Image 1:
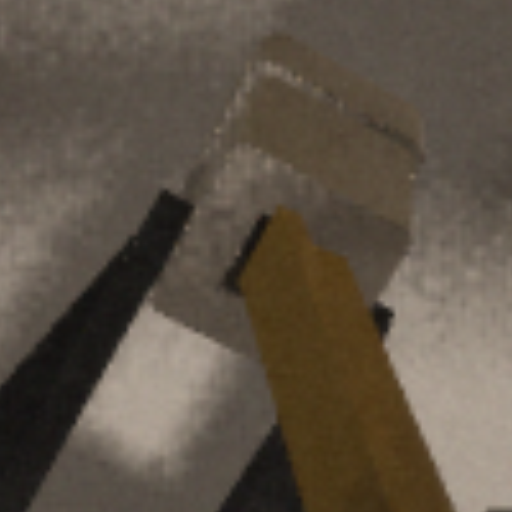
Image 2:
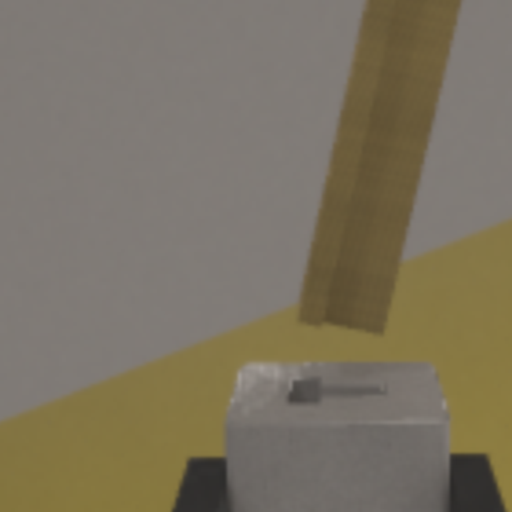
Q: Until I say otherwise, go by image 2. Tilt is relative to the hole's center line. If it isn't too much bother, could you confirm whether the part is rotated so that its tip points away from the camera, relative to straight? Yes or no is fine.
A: No
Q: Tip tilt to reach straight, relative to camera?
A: 2° away from the camera.
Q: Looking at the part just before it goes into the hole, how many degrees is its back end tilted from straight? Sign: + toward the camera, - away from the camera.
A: -2°
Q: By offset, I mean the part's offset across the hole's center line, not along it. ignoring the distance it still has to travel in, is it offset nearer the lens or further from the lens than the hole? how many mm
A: further from the lens, 5.0 mm
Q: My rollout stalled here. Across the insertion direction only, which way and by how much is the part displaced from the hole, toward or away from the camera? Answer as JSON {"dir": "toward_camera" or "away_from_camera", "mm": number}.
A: {"dir": "away_from_camera", "mm": 5.0}
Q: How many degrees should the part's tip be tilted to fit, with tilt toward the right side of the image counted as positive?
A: 13°
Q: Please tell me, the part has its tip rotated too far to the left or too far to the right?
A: Too far to the left.
